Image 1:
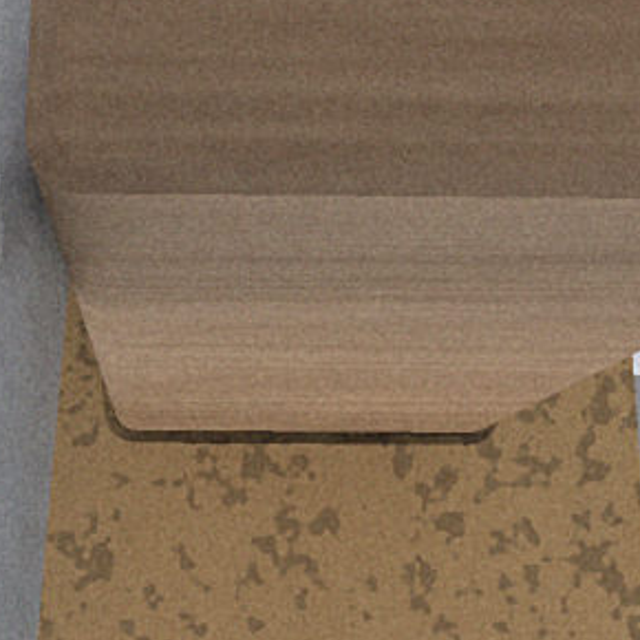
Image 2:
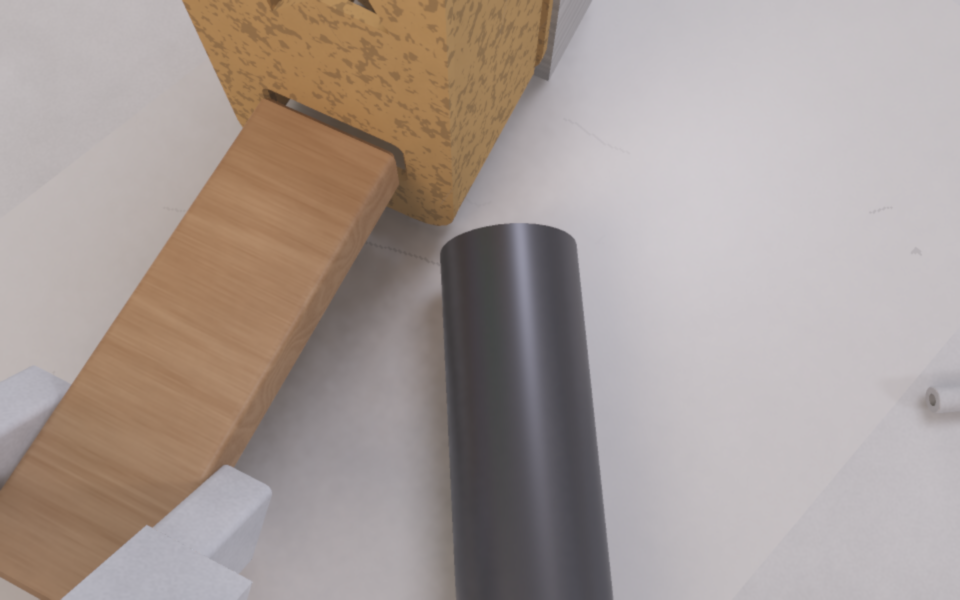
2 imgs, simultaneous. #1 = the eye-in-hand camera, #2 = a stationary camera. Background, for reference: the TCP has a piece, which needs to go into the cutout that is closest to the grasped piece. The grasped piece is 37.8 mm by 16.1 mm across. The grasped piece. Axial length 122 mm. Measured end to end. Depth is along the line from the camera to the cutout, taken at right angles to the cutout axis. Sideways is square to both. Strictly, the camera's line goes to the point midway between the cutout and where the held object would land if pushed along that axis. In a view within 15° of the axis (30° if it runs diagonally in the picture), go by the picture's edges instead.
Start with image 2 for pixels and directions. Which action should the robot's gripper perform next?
It's lined up and straight, so guide it straight in.
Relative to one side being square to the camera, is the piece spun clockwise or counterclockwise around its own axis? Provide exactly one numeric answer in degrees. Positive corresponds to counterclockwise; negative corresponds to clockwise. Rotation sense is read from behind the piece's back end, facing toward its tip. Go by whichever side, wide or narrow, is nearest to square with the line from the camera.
+23
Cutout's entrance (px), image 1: [300, 350]
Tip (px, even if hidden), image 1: [301, 350]
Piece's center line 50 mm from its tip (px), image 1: [345, 273]
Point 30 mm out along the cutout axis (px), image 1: [323, 309]
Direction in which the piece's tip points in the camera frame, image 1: [-0.01, 0.33, 0.94]
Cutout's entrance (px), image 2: [335, 136]
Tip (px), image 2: [333, 139]
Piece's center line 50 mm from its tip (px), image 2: [229, 306]
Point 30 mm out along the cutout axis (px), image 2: [275, 233]
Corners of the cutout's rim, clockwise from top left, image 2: [263, 88], [400, 149], [404, 181], [277, 123]
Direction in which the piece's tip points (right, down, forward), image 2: [0.44, -0.84, 0.31]
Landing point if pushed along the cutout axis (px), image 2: [335, 135]
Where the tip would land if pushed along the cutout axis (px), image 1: [301, 351]
